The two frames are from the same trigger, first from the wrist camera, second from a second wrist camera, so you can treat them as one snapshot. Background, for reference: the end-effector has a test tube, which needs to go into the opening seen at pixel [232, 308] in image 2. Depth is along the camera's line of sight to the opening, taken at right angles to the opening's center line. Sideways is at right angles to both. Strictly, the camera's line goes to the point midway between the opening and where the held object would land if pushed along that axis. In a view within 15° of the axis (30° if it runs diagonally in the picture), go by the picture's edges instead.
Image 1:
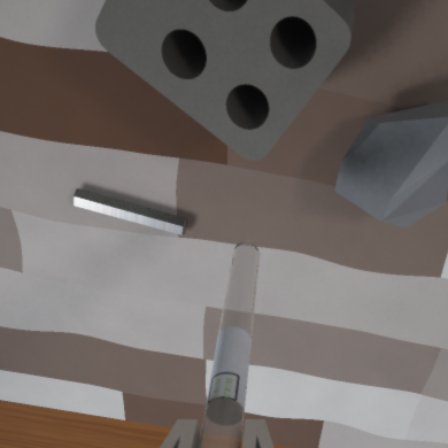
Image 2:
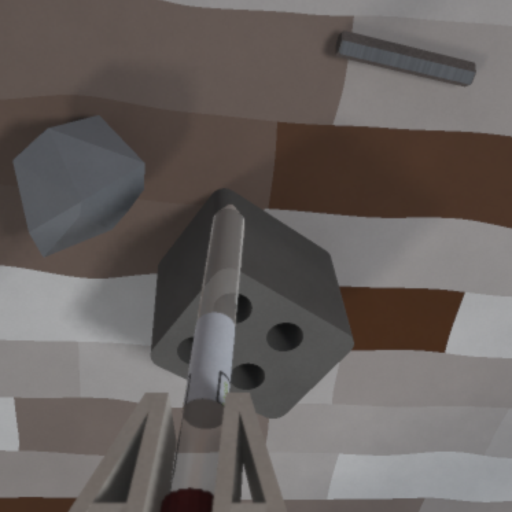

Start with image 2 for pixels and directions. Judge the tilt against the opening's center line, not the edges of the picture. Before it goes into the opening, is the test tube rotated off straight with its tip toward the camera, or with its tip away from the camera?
It's rotated with its tip toward the camera.

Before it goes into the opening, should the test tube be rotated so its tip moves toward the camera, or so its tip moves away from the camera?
It should be rotated so its tip moves away from the camera.

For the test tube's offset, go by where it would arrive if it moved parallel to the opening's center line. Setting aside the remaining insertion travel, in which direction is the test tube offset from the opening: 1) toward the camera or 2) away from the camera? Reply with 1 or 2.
1

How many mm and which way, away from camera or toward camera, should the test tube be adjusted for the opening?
38.3 mm away from the camera.

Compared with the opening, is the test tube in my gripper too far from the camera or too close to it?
It's too close to the camera.

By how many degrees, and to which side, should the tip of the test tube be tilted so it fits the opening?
6° to the left

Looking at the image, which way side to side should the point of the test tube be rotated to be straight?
Left

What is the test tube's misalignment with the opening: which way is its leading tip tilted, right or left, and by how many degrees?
Right, 6 degrees
